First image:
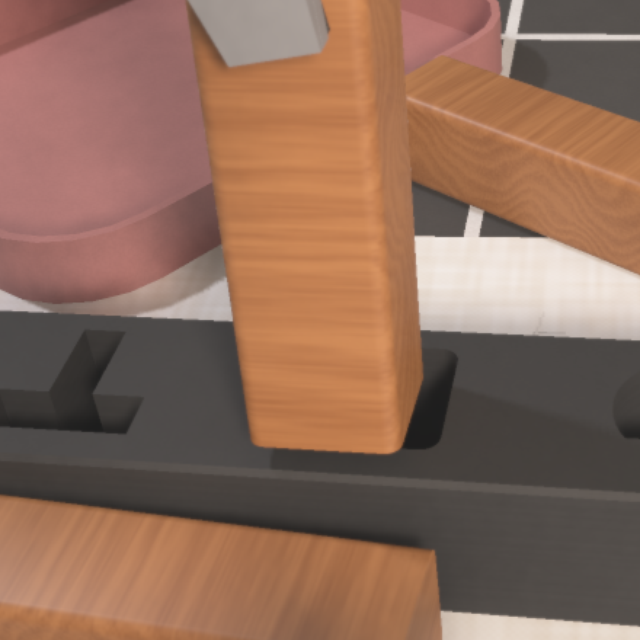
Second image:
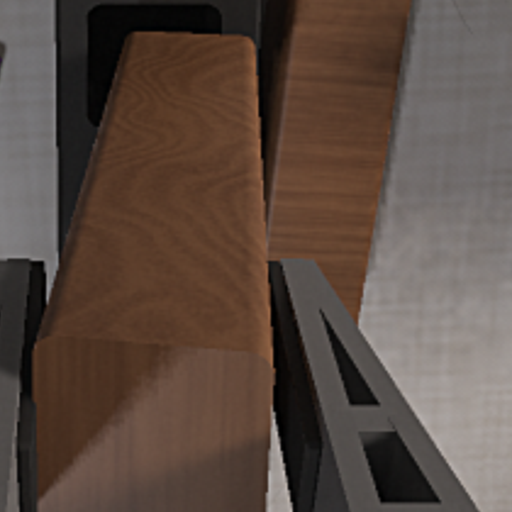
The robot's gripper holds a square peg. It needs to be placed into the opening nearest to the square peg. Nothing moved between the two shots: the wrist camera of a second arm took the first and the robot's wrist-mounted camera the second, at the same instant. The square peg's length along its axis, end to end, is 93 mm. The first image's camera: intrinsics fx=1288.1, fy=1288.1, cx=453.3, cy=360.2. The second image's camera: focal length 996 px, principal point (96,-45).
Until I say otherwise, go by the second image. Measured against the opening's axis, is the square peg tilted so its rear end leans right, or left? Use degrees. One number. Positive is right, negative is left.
-7.4
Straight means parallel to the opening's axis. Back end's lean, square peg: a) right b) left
b
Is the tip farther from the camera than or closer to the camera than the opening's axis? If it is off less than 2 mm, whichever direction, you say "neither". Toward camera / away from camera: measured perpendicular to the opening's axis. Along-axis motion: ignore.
Farther
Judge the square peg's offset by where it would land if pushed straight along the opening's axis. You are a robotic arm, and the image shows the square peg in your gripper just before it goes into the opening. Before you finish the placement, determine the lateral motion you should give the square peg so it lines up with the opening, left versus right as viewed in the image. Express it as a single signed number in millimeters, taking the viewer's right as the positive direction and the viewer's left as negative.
-6 mm
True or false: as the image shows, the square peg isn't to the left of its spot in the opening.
True
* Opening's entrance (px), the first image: (374,394)
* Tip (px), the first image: (339,406)
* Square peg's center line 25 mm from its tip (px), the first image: (326,275)
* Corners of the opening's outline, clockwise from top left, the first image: (317,342), (460,349), (438,451), (282,441)
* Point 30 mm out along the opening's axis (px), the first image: (357,251)
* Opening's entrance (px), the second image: (153,67)
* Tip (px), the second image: (188,93)
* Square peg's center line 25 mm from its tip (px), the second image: (181,152)
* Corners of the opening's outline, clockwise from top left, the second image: (86,3), (222,3), (217,128), (86,128)
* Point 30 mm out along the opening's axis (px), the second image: (163,134)
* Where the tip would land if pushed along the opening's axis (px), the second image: (186,88)
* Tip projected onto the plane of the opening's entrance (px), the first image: (341,418)
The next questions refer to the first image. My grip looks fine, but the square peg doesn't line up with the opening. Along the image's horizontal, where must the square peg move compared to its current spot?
To the right of it.
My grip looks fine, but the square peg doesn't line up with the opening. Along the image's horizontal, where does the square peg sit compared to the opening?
To the left of it.
